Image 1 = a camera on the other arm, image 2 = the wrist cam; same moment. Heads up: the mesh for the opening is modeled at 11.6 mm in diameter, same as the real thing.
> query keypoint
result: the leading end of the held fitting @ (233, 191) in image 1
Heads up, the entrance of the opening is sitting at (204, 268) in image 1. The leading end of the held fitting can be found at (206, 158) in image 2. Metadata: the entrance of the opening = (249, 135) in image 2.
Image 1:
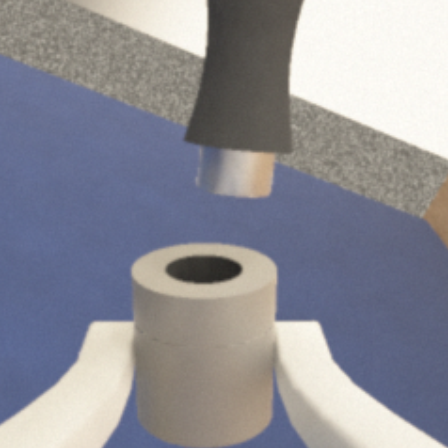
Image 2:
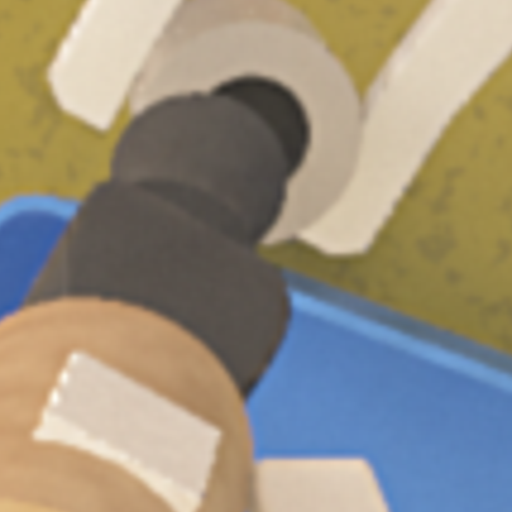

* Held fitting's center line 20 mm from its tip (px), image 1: (249, 47)
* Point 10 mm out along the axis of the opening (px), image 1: (203, 204)
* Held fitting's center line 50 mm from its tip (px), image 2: (127, 361)
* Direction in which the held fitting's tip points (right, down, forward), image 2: [0.18, -0.40, 0.90]
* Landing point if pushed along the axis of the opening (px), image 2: (199, 134)
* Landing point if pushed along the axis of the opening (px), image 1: (232, 263)
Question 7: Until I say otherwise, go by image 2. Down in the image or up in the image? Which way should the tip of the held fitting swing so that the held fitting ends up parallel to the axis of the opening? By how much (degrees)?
Down, 5°
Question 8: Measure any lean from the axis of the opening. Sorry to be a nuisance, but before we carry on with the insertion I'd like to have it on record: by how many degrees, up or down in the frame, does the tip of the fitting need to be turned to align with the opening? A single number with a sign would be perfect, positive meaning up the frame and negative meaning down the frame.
-5°
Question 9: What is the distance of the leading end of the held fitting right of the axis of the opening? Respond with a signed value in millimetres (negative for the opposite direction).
-4.8
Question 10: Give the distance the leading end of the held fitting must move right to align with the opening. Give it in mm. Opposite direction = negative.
4.8
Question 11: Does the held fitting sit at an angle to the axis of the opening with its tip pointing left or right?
Right
